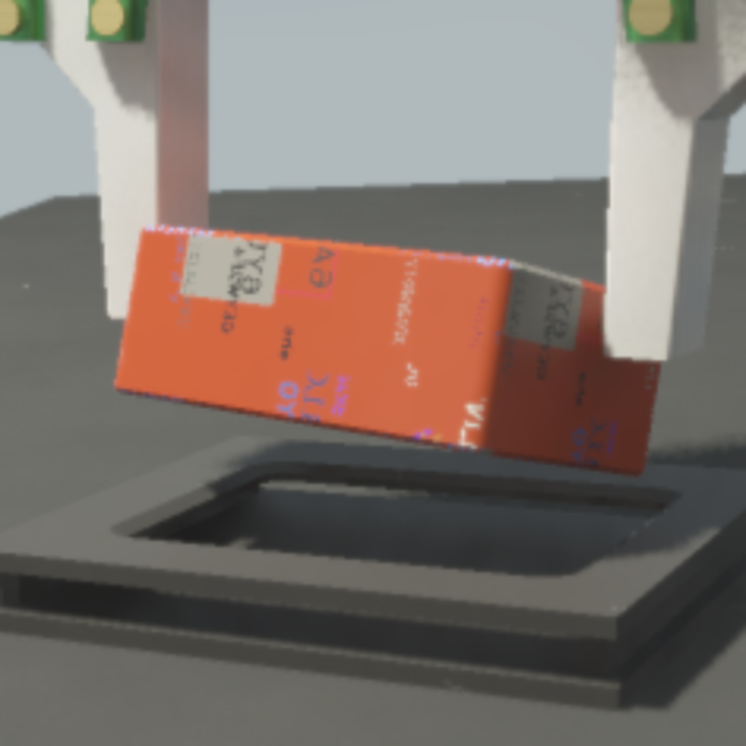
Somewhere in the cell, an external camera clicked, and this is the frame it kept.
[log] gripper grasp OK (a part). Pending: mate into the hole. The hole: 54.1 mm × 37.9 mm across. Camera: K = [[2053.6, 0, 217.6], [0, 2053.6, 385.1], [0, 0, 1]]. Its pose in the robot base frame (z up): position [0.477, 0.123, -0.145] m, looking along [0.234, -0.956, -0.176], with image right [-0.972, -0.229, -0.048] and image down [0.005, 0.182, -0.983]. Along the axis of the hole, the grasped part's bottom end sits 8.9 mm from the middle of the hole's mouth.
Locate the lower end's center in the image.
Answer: (375, 434)
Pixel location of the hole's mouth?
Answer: (398, 511)
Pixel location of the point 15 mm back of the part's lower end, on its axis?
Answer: (395, 308)
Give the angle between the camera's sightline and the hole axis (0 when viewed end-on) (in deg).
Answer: 76 deg
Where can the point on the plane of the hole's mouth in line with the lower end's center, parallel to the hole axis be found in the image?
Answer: (377, 508)
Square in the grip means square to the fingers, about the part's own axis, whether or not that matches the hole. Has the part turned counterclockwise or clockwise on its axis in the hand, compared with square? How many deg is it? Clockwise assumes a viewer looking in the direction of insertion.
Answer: Clockwise, 11 deg
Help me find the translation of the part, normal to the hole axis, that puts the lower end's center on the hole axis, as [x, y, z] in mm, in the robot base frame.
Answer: [-2.7, 1.8, 0.0]
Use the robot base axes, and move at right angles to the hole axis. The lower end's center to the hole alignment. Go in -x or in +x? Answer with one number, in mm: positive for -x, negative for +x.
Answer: +2.7
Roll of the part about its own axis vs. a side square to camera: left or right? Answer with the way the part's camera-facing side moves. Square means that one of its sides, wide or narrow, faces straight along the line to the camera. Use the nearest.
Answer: Left
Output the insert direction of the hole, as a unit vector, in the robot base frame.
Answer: [0.00, 0.00, -1.00]
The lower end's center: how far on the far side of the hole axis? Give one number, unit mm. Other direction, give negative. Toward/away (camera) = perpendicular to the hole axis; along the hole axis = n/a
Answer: +2.2
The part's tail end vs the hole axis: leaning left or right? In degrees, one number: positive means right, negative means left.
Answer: +11
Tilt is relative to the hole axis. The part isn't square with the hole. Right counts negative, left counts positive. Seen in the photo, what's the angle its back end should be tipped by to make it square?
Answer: 11°
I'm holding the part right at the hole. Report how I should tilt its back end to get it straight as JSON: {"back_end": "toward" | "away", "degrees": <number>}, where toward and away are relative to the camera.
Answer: {"back_end": "toward", "degrees": 11}
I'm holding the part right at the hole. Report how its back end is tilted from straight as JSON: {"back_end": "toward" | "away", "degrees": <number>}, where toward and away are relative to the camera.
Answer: {"back_end": "away", "degrees": 11}
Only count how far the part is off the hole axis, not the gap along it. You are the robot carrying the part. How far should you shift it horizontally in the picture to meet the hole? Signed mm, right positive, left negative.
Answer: +2.4 mm
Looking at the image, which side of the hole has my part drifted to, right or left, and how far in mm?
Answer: Left, 2.4 mm
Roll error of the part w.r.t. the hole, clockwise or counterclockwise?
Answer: Clockwise
